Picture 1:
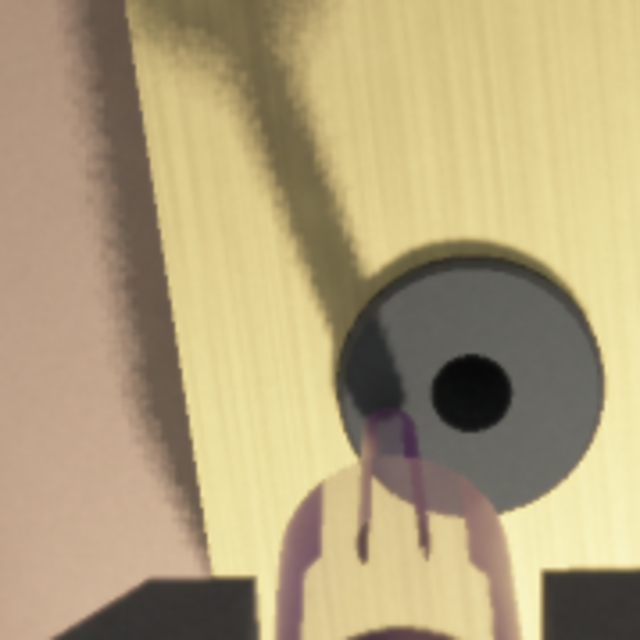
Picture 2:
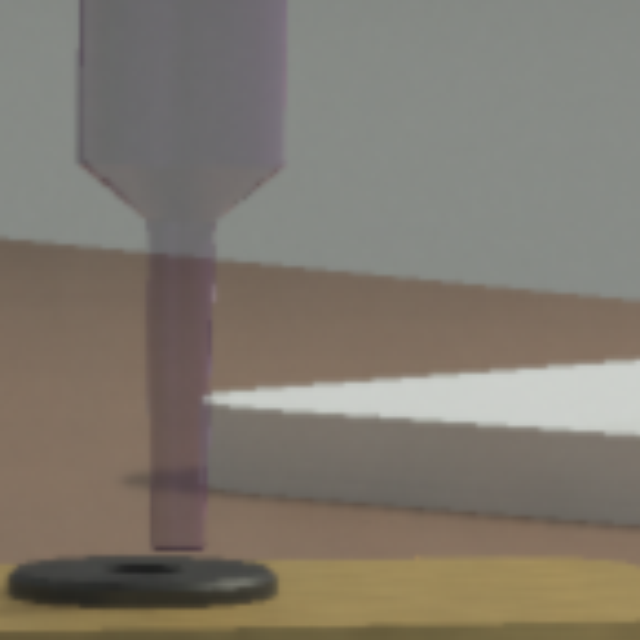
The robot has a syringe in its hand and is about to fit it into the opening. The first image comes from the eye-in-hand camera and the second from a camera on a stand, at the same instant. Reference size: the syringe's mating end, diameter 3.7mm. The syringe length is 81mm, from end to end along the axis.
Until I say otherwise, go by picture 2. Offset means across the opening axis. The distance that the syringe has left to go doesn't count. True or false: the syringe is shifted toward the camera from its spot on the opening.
True
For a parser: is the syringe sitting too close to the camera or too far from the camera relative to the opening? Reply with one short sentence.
It is too close to the camera.
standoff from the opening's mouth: 2 mm
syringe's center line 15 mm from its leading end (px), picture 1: (393, 526)
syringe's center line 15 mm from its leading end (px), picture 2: (180, 272)
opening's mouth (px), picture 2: (142, 569)
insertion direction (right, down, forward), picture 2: [-0.02, 1.00, 0.06]
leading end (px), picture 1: (389, 433)
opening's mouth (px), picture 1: (471, 393)
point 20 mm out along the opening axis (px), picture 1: (485, 515)
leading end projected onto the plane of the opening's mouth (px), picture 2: (177, 578)
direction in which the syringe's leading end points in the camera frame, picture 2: [-0.02, 1.00, 0.05]
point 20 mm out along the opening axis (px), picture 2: (147, 206)
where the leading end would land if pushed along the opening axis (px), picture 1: (389, 424)
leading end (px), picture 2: (177, 549)
